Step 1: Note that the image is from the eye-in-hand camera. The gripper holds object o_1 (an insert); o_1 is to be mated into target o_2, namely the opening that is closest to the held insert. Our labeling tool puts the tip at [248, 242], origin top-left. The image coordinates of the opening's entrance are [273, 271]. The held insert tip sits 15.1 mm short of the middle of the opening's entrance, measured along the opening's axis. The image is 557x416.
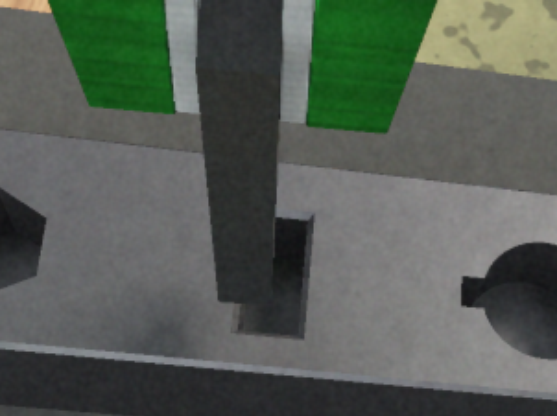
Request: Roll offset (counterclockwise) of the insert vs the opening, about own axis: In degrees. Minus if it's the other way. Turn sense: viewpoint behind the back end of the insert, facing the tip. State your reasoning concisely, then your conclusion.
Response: Across its tip, its midline runs from [222, 240] to [274, 244]
Matched to the opening, that would run from [222, 239] to [274, 245]
So it's rolled about 2° counterclockwise
So: 2
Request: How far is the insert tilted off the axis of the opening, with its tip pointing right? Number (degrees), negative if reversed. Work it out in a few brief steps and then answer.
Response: Tip at [248, 242]
30 mm back along its center line: [246, 118]
If it were straight, that would be at [245, 99]
The difference has a component of 1.0 px right
At about 9.87 px/mm, that's 1.0 / 9.87 = 0.1 mm
Its back end leans asin(0.1 / 30) = 0° that way
So: 0
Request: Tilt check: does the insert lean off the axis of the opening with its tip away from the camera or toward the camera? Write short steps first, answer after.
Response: If it were straight, the insert would be seen about 29° from end-on
It's seen about 25° from end-on
Its back end leans 29 - 25 = 4° toward the camera, so its tip points away from the camera
So: Away
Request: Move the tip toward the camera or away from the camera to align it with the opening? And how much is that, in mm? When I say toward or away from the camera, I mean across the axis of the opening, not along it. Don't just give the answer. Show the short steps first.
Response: Tip at [248, 242], opening at [273, 271]
Gap along the axis ≈ 15.1 mm
Pushed straight in, it lands at [249, 293]
Its miss has a component of 23.0 px toward the camera
Scale that way ≈ 6.18 px/mm
Offset = 23.0 / 6.18 = 3.7 mm
So: 3.7 mm away
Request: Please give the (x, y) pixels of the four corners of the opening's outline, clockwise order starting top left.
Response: [250, 210], [308, 217], [298, 333], [237, 327]
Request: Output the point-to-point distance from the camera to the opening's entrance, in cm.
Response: 15.2 cm
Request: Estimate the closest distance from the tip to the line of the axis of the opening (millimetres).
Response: 5.1
